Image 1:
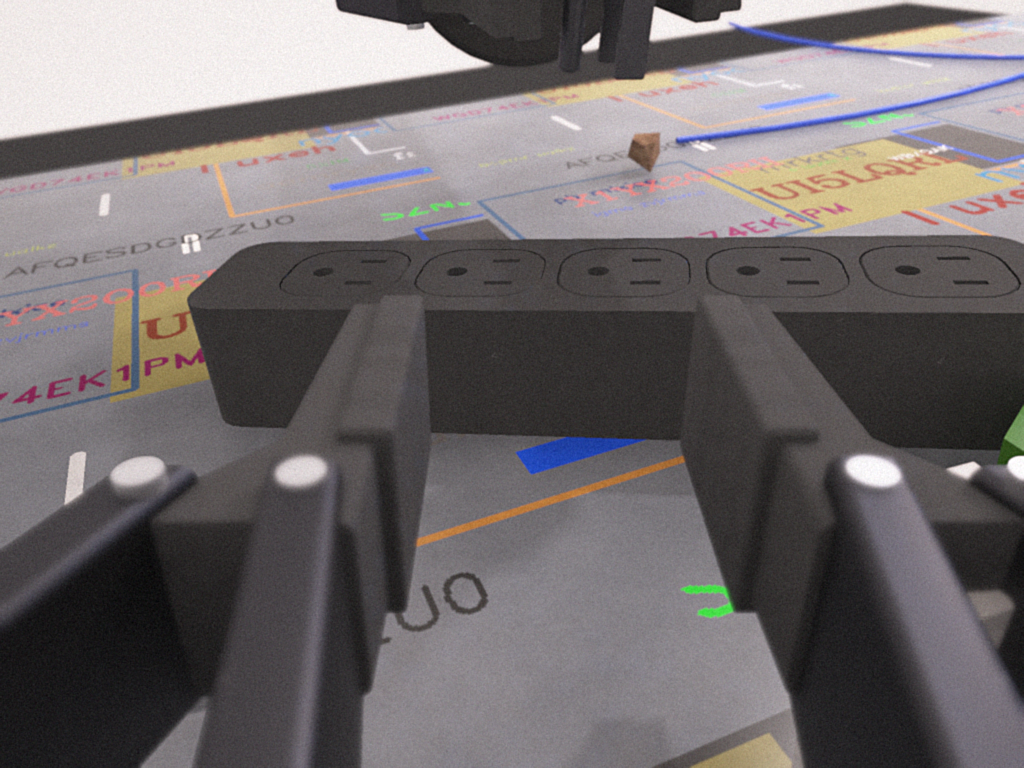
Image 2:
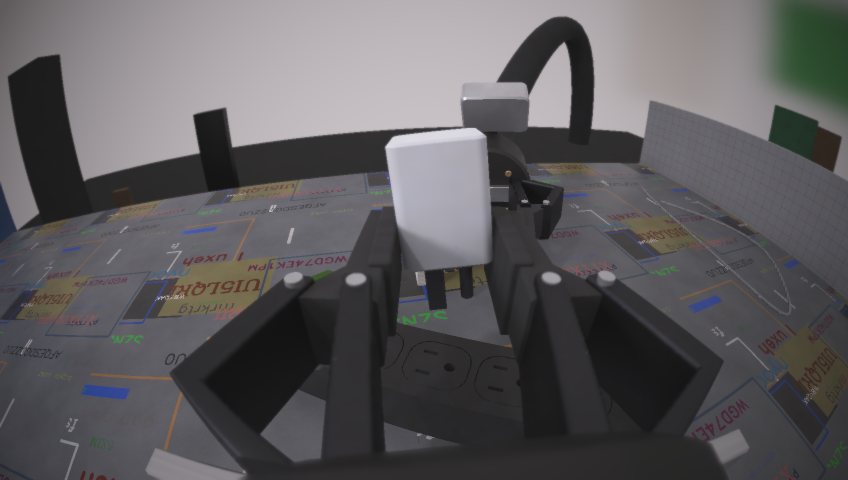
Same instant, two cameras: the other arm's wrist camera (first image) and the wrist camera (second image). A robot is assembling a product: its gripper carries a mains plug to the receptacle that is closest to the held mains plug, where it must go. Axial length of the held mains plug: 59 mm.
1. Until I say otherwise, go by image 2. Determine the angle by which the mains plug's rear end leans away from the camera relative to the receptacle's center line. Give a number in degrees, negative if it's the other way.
5.2
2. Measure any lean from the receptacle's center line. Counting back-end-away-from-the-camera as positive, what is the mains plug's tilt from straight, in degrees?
5.2 degrees
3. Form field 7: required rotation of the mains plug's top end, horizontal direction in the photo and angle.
Right, 6.8°
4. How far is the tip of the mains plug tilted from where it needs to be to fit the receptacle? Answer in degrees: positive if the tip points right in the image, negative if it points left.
+6.8°
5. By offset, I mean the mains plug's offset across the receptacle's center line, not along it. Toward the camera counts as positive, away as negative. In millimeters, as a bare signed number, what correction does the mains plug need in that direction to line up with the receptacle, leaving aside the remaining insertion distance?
-4.7
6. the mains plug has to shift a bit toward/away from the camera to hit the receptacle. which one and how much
away, 4.7 mm
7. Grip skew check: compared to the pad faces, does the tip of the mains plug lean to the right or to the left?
right
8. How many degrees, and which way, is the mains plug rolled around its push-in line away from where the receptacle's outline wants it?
19.1° counterclockwise.
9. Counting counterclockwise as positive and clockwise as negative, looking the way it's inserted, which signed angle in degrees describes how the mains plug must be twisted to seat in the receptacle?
-19.1°
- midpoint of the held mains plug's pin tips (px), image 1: (596, 70)
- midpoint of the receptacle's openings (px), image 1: (623, 271)
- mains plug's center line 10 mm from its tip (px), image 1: (601, 19)
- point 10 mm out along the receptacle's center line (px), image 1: (623, 230)
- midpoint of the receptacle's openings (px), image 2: (437, 364)
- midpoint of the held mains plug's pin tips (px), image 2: (451, 297)
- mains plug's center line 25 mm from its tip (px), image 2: (445, 236)
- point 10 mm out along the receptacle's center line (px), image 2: (437, 350)
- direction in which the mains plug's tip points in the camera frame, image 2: [0.12, 0.91, 0.40]
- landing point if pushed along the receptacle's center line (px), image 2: (447, 372)
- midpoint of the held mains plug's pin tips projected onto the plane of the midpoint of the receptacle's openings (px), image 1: (600, 265)
